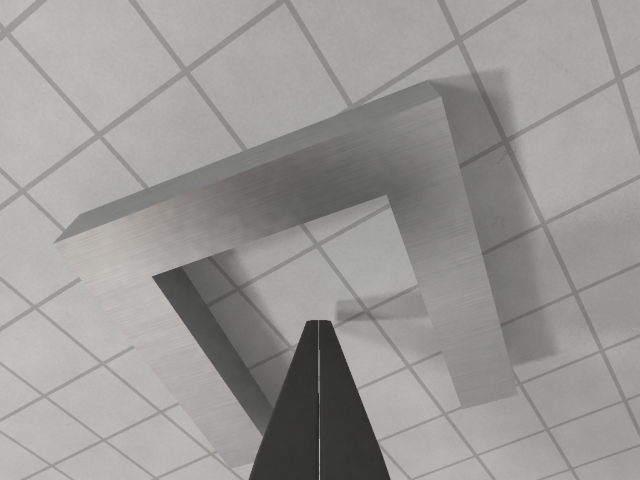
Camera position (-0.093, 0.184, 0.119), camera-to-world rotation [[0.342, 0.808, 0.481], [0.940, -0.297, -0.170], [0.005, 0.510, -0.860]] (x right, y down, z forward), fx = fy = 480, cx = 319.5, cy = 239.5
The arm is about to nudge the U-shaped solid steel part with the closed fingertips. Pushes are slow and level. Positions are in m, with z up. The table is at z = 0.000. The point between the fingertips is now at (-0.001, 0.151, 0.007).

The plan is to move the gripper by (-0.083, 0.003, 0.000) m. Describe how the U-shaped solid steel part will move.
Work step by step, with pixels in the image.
The push goes from (318, 328) to (202, 55).
In the image, it goes mostly up.
The center of mass is at (297, 284).
The push's line passes through the center of mass.
Pushing up, through the center of mass, slides it with almost no turn.
Answer: It slides along with almost no turn.
